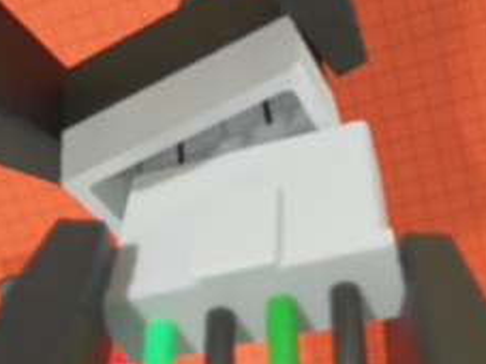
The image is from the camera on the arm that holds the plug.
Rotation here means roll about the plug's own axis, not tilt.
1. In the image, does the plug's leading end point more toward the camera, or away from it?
away

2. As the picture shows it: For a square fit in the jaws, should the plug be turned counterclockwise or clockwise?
clockwise

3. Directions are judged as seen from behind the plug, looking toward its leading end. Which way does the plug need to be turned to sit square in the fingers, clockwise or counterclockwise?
clockwise

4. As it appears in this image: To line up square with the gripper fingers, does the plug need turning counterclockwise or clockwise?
clockwise

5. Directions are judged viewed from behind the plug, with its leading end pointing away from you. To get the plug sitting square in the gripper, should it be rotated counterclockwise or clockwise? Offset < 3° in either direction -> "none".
clockwise
